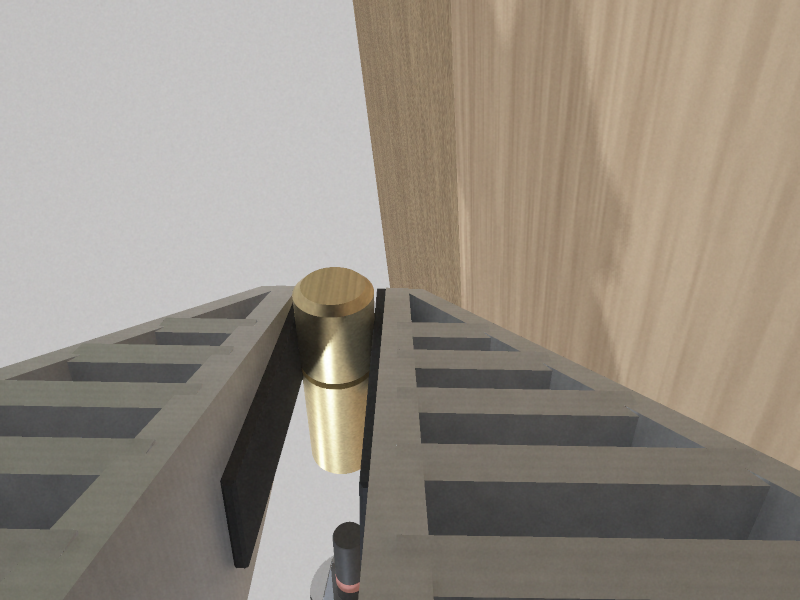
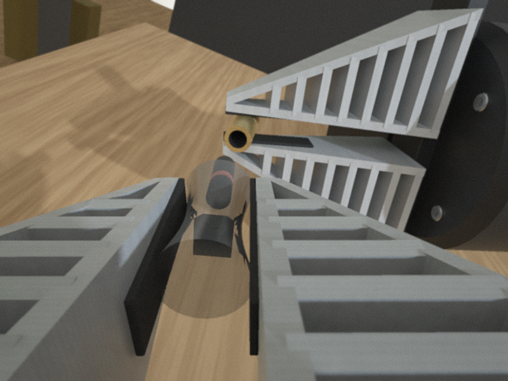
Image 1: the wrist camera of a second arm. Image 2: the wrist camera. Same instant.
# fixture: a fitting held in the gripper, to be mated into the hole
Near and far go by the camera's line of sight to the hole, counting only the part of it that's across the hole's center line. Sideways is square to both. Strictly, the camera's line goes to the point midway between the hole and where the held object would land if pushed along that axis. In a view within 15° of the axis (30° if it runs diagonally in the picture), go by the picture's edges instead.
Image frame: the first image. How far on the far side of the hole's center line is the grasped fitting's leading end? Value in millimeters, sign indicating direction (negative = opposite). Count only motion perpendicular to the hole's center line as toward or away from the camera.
-0.1
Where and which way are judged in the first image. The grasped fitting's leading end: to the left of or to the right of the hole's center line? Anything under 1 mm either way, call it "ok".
ok
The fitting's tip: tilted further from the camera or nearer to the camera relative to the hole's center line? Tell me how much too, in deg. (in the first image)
Further, 6.5°
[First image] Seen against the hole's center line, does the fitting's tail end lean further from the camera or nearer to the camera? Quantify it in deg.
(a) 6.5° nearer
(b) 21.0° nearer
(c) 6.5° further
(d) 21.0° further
a
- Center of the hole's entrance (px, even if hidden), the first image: (343, 446)
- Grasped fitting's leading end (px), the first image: (348, 535)
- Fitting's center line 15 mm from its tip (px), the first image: (352, 595)
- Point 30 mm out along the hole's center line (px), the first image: (352, 568)
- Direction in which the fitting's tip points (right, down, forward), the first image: [0.01, -0.86, -0.51]
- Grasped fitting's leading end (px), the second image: (224, 164)
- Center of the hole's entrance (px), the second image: (237, 139)
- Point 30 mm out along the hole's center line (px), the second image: (215, 183)
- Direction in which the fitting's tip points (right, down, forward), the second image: [0.00, -0.45, 0.89]
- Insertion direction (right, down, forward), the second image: [0.11, -0.43, 0.90]
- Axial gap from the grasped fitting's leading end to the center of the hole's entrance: 20.0 mm
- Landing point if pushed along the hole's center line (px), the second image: (238, 138)
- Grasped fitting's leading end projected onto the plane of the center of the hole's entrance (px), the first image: (342, 447)
